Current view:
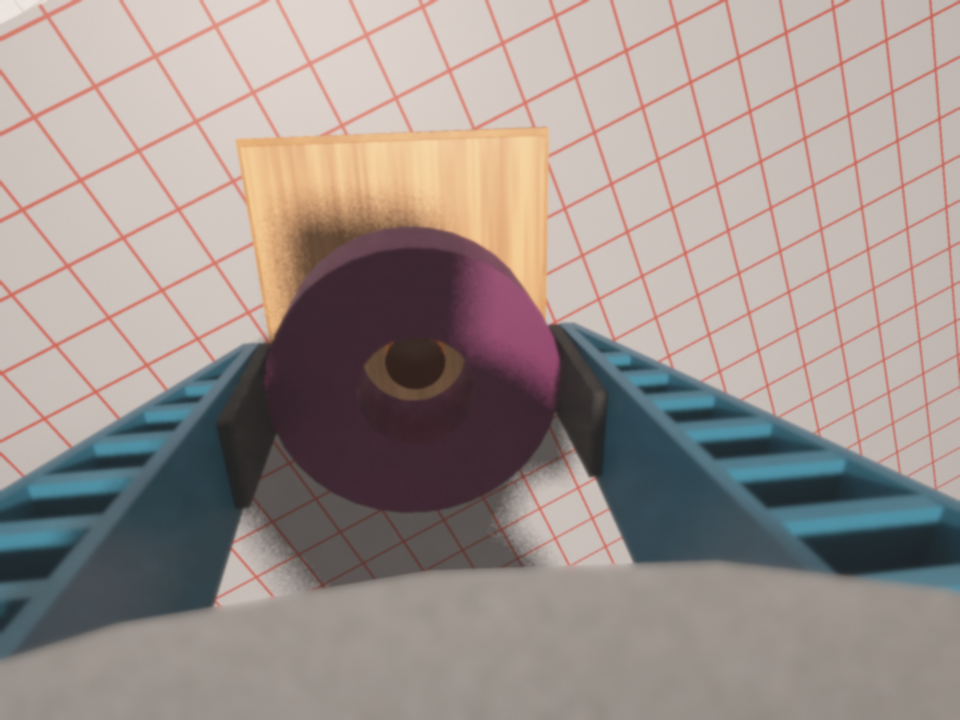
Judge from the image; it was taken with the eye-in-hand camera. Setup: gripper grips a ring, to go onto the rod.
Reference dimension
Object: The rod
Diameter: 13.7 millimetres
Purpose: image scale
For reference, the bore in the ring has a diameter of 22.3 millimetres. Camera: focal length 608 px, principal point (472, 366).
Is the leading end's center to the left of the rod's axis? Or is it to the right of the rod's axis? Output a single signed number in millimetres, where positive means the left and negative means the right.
0

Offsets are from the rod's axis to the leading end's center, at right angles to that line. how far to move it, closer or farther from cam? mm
farther, 3 mm

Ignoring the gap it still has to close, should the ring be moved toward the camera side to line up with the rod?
No

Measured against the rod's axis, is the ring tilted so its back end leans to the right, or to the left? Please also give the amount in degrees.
Right, 1°

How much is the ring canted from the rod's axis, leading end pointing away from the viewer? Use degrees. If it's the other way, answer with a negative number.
-1

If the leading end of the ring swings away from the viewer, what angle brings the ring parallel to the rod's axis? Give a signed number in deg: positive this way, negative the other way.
1
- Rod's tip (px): (415, 362)
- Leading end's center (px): (414, 354)
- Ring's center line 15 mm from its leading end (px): (416, 383)
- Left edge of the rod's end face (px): (385, 363)
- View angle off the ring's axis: 23°
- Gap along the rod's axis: 4 mm
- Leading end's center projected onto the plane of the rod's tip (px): (413, 348)
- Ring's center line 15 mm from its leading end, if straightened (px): (415, 382)
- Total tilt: 1°
